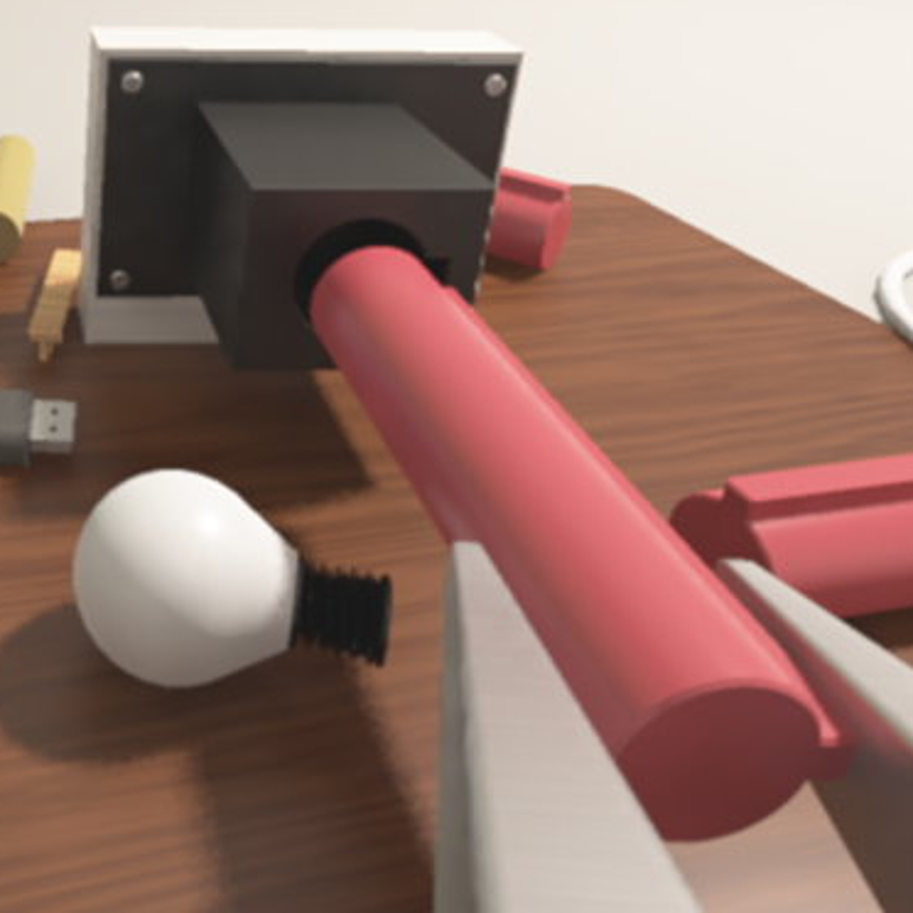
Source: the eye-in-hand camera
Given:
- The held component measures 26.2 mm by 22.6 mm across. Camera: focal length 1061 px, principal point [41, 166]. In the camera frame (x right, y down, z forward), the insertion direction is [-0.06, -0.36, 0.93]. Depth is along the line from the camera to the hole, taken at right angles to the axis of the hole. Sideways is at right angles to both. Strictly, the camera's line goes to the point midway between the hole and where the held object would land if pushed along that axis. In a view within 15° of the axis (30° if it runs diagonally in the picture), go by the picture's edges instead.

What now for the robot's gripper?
It's lined up and straight, so guide it straight in.
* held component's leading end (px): [370, 301]
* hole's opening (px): [361, 282]
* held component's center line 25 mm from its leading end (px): [424, 374]
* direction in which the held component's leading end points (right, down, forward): [-0.06, -0.36, 0.93]
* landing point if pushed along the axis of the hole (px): [357, 284]
